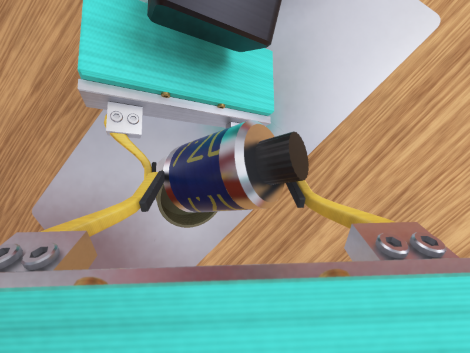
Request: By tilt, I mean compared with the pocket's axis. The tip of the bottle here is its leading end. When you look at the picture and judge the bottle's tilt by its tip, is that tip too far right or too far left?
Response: The tip is too far left.
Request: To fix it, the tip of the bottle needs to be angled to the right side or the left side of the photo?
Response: It needs to be angled to the right side.
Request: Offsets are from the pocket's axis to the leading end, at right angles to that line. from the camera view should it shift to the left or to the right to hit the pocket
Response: to the right
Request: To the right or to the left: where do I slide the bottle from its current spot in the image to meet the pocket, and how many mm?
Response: To the right, 4.5 mm
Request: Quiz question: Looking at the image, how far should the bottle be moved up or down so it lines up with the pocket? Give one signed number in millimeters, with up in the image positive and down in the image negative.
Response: -14.9 mm
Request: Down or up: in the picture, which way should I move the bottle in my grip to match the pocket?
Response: down
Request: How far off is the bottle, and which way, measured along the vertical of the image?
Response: 14.9 mm toward the top
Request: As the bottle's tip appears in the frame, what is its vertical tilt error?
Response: Tip tilted down
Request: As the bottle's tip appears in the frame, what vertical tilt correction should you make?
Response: Tip tilted up
